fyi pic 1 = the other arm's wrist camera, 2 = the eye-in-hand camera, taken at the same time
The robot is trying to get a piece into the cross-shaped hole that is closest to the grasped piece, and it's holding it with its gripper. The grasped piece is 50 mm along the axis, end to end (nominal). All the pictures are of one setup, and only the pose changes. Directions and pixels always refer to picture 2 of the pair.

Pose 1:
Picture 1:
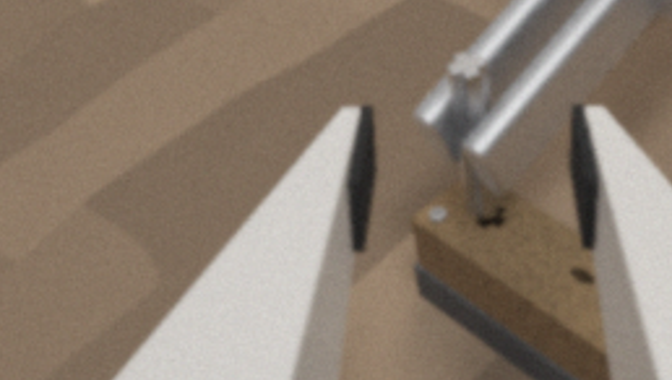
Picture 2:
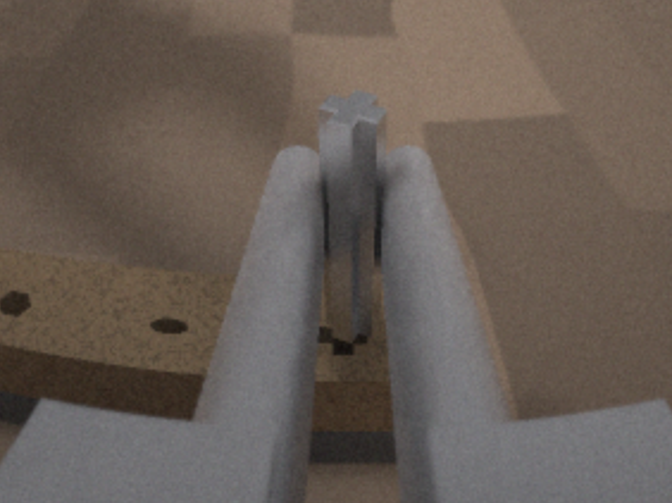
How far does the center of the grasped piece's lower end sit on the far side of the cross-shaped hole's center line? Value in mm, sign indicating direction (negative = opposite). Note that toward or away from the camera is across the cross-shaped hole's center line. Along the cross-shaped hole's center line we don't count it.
1

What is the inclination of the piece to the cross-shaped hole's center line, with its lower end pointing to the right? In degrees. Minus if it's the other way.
0

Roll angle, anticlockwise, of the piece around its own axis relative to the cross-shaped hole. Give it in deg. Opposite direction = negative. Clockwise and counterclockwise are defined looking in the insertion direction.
-25

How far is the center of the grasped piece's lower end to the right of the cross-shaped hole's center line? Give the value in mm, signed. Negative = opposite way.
2
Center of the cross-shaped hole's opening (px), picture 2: (343, 335)

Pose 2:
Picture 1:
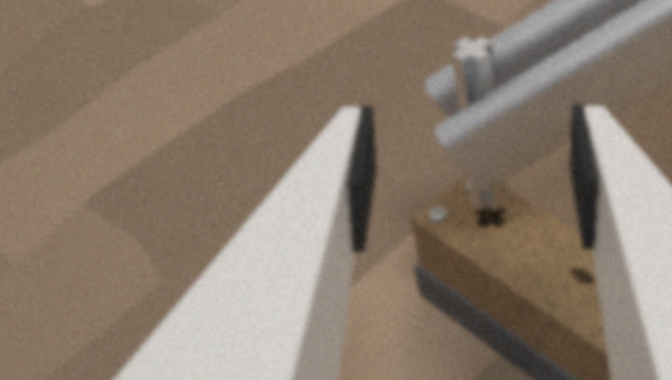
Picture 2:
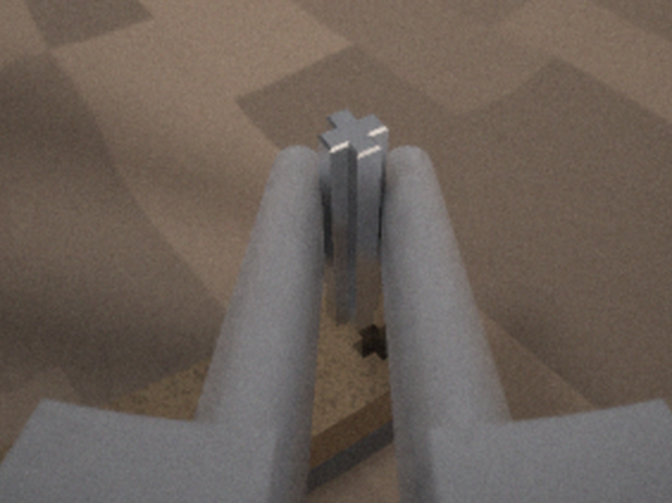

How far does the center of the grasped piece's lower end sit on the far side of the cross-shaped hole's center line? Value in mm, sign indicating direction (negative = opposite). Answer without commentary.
0

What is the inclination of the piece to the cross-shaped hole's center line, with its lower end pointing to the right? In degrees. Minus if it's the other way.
0

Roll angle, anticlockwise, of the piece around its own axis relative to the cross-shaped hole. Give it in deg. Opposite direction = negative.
-6

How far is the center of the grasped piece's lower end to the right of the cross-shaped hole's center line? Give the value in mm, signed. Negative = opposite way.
-5
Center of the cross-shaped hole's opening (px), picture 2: (376, 340)

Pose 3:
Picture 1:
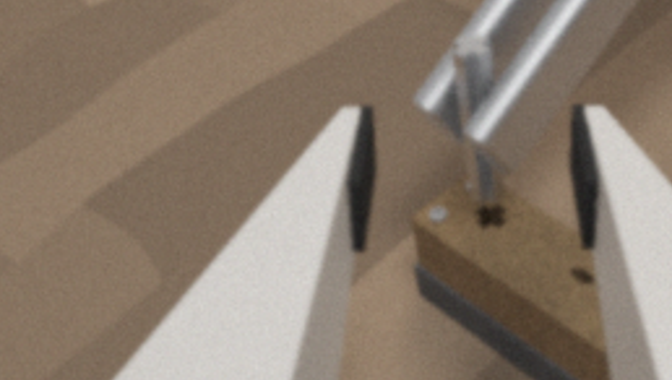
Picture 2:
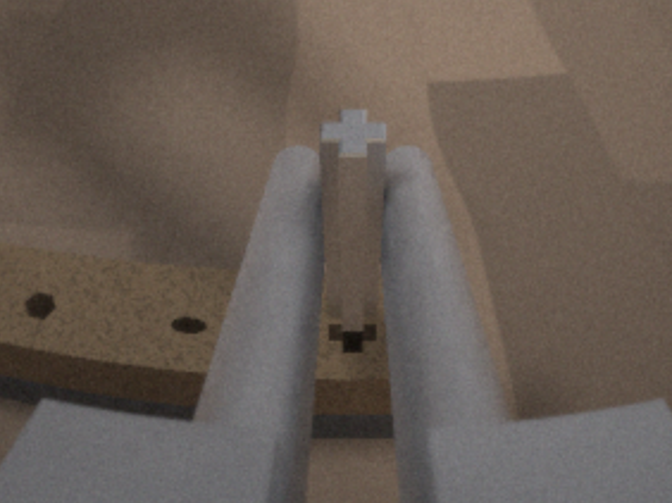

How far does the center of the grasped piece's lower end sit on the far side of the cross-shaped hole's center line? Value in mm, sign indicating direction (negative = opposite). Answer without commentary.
0

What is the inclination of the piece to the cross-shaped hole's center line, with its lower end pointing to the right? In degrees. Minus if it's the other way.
0

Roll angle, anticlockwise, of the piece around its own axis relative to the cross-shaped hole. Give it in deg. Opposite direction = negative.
0

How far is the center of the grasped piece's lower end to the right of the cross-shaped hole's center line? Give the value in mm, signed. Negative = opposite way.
0
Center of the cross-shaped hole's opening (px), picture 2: (352, 332)

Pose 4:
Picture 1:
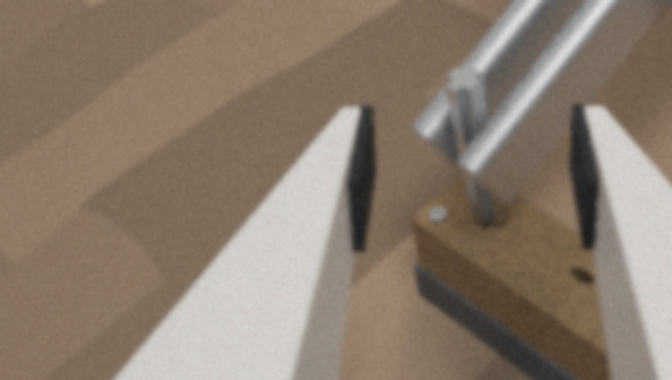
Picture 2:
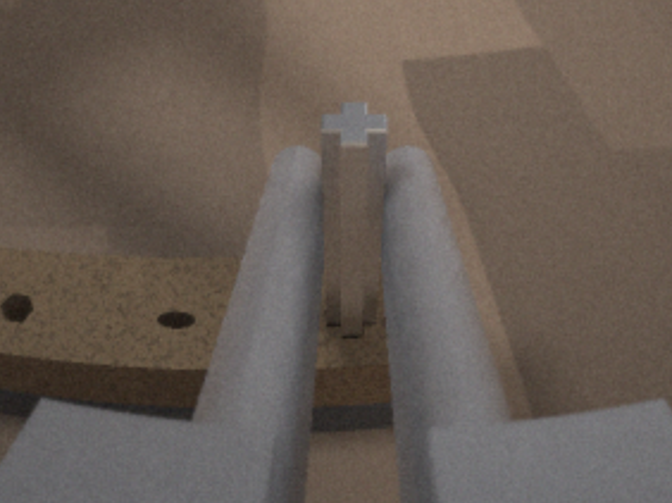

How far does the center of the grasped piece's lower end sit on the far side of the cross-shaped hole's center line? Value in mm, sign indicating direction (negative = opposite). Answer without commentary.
0

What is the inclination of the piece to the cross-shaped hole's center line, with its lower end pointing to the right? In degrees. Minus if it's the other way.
-1

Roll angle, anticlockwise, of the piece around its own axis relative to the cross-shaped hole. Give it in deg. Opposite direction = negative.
-4

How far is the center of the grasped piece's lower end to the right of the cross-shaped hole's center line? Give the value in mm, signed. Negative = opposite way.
0
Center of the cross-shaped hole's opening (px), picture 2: (351, 317)
